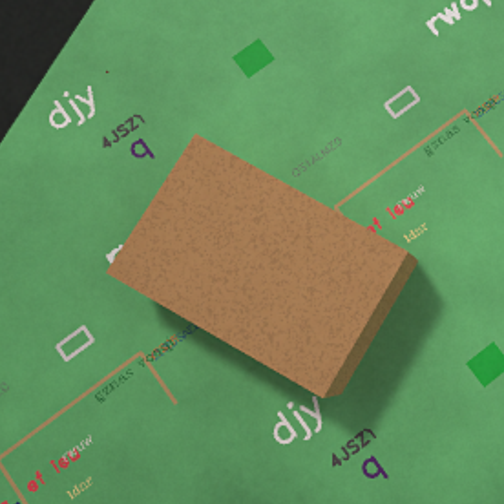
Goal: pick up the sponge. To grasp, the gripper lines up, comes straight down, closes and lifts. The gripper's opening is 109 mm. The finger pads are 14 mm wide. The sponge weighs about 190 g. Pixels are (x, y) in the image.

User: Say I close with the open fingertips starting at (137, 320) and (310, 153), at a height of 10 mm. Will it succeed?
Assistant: Yes.
